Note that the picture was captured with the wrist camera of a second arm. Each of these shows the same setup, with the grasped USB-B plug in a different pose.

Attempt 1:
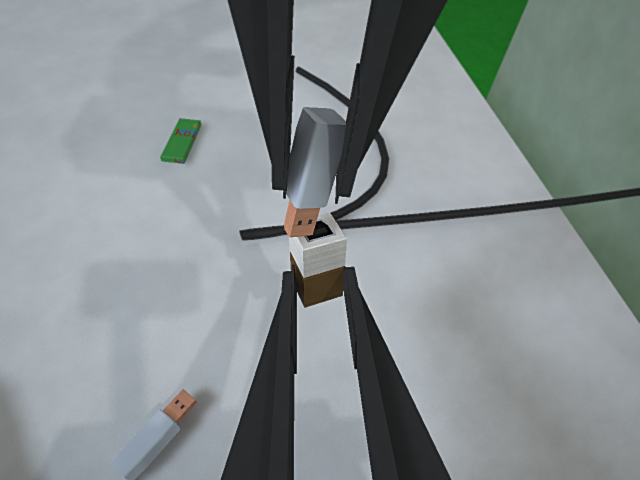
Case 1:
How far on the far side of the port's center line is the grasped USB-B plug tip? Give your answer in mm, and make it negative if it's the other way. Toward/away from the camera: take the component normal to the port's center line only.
-3.1
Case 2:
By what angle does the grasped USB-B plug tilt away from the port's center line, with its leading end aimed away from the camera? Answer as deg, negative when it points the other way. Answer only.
-5
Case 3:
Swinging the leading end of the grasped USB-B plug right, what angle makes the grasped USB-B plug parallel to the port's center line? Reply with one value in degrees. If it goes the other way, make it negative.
+13
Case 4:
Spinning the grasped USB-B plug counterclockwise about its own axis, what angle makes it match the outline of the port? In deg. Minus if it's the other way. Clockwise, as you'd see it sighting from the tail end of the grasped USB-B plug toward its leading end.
-4
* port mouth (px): [317, 229]

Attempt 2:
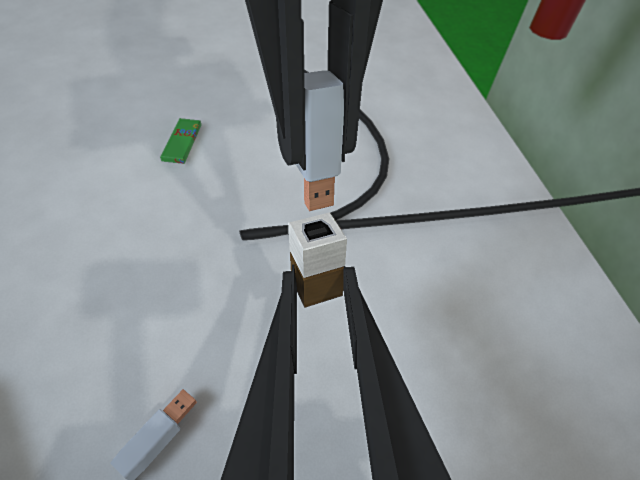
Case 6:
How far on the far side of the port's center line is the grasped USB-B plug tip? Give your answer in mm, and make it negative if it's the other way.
0.0
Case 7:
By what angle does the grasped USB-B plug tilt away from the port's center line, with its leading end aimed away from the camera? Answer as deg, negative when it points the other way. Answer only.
0
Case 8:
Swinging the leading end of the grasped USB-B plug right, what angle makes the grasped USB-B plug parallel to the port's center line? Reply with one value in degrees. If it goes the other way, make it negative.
0
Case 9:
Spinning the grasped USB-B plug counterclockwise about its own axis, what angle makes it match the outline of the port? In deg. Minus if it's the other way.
0
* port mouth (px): [317, 229]

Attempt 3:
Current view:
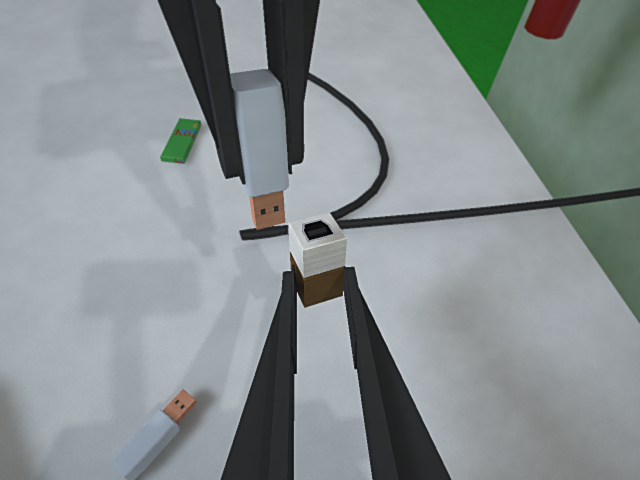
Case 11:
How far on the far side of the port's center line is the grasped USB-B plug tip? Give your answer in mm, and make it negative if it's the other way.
-13.8
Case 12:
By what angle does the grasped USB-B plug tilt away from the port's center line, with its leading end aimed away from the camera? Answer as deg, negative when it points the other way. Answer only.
0
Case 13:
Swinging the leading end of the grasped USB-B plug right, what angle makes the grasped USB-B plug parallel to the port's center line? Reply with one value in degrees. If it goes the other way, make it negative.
0
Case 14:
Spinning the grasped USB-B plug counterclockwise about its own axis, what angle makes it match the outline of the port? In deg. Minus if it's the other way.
0
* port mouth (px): [317, 229]

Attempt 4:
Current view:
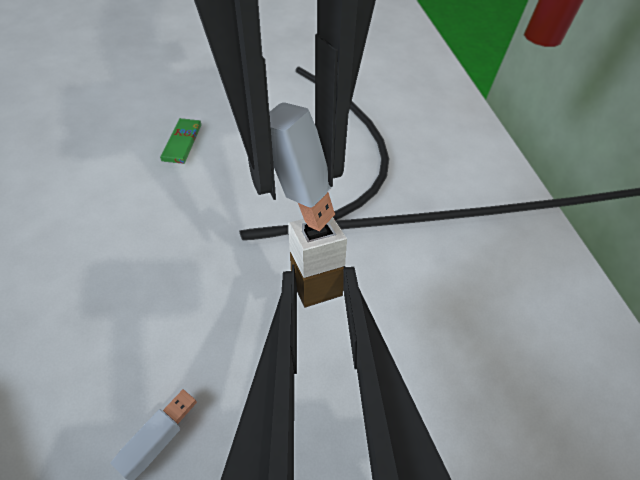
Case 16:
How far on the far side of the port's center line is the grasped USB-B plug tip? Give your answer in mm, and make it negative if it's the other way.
-1.4
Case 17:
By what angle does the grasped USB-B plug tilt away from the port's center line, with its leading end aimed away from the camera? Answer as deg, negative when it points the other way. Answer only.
+6
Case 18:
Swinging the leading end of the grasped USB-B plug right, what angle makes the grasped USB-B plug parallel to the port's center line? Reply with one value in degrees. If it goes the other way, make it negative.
-14
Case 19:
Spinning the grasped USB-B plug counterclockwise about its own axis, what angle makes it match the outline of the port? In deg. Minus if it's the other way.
-28
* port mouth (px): [317, 229]

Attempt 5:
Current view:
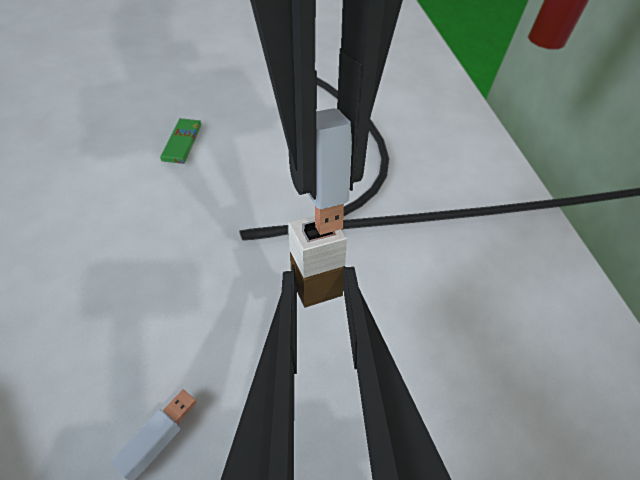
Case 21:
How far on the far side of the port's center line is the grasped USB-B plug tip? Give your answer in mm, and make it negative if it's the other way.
+2.0
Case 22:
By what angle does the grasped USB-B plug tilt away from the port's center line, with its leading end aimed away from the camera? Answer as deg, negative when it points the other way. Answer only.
0
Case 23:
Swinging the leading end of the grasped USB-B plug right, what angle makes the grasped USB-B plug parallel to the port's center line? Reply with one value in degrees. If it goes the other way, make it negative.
-1
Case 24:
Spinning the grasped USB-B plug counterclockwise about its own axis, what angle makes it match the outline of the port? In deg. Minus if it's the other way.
0
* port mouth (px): [317, 229]

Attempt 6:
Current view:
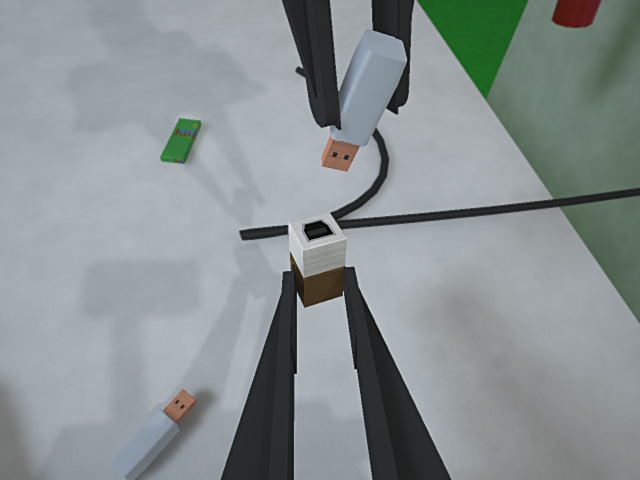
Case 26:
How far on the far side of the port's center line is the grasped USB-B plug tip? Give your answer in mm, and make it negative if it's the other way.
+6.8
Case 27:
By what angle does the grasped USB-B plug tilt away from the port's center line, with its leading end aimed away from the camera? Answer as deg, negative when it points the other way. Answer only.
+11
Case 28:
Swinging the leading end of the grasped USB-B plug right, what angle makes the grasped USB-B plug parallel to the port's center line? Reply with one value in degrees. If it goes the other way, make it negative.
+17
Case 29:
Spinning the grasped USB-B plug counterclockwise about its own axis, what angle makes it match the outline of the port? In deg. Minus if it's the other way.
+19
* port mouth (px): [317, 229]

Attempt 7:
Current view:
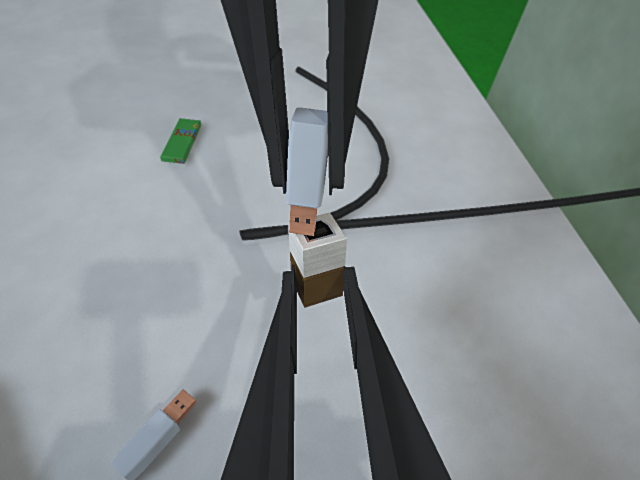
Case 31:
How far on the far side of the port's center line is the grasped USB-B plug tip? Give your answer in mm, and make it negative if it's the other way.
+0.2
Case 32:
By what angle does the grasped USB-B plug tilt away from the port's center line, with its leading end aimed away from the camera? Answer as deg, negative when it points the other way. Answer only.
-4
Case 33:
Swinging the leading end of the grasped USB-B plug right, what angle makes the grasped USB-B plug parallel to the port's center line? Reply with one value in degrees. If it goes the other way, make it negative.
+4
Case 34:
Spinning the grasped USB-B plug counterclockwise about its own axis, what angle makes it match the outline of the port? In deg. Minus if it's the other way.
+28
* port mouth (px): [317, 229]

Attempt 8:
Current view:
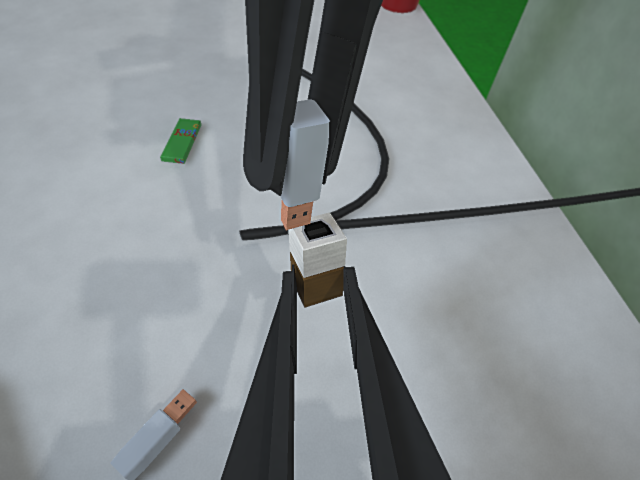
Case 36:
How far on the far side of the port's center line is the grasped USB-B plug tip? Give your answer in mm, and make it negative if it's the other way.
-2.8
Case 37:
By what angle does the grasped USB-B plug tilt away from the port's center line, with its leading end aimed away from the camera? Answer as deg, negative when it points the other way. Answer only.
+8
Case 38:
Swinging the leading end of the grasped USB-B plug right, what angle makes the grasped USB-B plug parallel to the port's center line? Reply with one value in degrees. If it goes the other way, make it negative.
+6
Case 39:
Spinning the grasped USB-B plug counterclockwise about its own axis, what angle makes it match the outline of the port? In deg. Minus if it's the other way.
-4
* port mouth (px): [317, 229]
